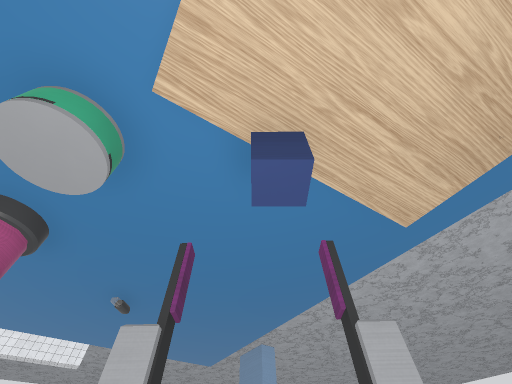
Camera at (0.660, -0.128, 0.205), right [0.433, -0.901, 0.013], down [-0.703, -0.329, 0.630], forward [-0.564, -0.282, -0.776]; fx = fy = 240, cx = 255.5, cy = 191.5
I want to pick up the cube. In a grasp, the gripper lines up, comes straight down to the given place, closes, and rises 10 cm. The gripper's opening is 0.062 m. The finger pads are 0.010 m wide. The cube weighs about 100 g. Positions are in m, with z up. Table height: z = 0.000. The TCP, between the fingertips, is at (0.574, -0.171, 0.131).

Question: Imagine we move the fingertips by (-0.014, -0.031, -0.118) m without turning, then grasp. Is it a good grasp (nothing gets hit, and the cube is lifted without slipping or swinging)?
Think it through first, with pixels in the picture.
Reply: Open fingertips: (244, 163) and (310, 162)
Their height above the table: 0.013 m
Way in: clear.
The fingers overlap it by 0.036 m from their tips.
Width at the pads: 0.047 m
Once gripped, the pads press on it head-on.
Weight: about 100 g
Center of mass: (278, 168), 0.002 m horizontally from the middle of where it's gripped
The pads can hold that.
Answer: Yes

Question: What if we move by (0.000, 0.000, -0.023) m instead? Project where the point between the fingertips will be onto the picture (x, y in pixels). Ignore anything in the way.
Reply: (255, 214)

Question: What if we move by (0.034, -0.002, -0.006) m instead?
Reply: (294, 190)

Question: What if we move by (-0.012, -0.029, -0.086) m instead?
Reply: (280, 180)

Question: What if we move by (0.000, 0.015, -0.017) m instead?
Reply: (230, 213)

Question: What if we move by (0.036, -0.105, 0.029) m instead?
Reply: (511, 317)

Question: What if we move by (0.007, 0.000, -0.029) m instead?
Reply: (260, 198)

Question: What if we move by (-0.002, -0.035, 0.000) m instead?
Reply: (314, 266)
